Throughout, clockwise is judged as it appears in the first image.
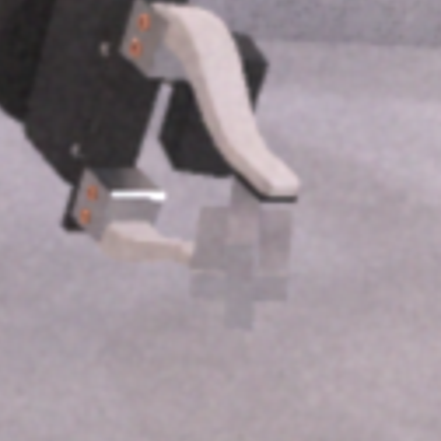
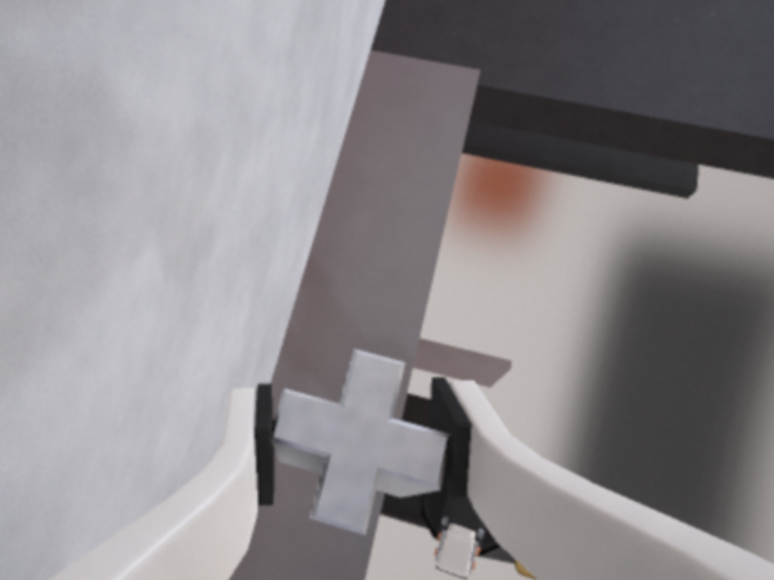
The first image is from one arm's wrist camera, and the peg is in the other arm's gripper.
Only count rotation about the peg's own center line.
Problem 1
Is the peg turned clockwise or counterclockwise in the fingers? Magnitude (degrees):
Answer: 18 degrees counterclockwise

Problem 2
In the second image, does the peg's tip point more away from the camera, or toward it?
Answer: away
